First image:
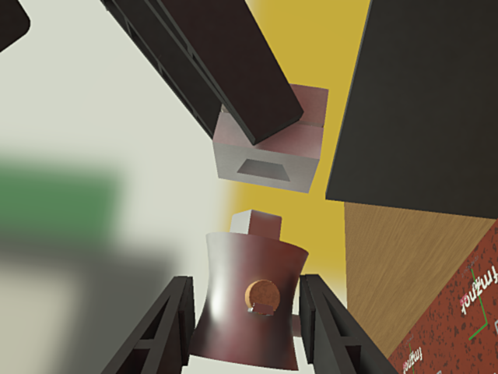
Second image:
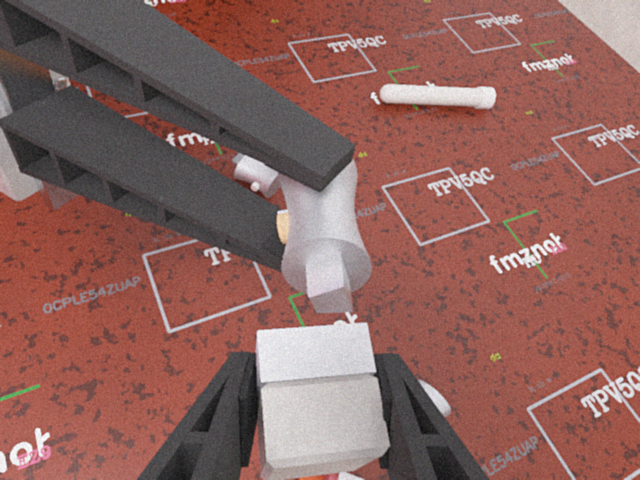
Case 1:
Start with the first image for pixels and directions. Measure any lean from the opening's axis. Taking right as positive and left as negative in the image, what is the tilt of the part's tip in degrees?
-3°
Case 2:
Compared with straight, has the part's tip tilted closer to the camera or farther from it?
Closer to the camera.
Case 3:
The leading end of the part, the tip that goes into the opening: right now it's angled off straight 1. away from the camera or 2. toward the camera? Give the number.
2
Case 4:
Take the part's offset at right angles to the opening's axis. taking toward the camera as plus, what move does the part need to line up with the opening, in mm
+7.5 mm
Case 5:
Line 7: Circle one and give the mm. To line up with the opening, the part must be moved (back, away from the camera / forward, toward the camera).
Forward, toward the camera, 7.5 mm
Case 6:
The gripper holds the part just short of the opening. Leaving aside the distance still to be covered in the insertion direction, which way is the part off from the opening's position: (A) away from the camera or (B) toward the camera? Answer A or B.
A
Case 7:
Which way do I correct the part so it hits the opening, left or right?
left
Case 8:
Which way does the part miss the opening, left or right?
right
